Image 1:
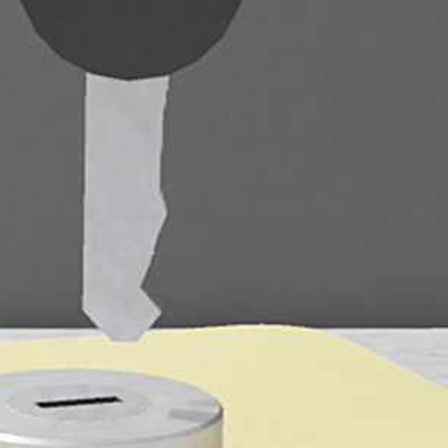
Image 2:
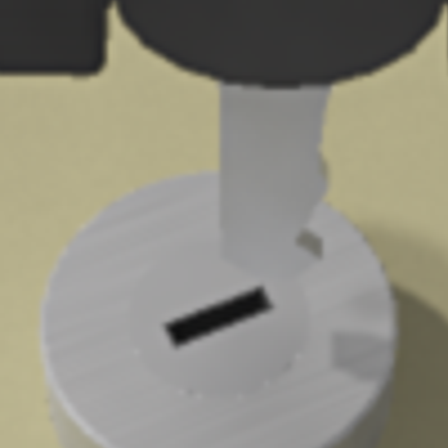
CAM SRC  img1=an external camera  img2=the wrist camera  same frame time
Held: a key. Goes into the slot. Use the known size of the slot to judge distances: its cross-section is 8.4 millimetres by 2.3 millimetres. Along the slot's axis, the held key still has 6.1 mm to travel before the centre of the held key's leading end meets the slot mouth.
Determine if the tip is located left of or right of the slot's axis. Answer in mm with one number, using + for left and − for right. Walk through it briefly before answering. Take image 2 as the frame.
Tip at (274, 269), slot at (218, 316)
Gap along the axis ≈ 6.1 mm
Pushed straight in, it lands at (273, 311)
Its miss has a component of 55.1 px right
Scale that way ≈ 13.04 px/mm
Offset = 55.1 / 13.04 = 4.2 mm
Answer: -4.2
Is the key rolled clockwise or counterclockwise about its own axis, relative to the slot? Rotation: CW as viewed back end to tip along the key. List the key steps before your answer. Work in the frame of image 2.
Across its tip, its midline runs from (258, 269) to (290, 270)
Matched to the slot, that would run from (260, 275) to (288, 264)
So it's rolled about 26° clockwise
Answer: clockwise
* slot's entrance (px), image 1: (79, 402)
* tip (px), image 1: (124, 340)
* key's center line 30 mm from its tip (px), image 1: (130, 24)
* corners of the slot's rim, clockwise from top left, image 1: (33, 403), (116, 396), (124, 402), (41, 409)
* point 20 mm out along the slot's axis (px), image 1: (82, 195)
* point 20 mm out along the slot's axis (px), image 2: (216, 171)
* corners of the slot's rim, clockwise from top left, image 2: (162, 324), (262, 285), (274, 309), (174, 349)
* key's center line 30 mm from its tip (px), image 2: (278, 25)
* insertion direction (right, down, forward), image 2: [-0.01, 0.61, 0.79]
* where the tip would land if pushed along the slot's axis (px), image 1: (123, 402)
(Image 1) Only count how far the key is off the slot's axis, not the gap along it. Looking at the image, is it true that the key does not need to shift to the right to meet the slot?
Yes
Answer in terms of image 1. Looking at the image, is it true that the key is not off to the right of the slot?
No
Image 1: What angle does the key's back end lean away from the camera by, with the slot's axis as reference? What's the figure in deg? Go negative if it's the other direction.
0
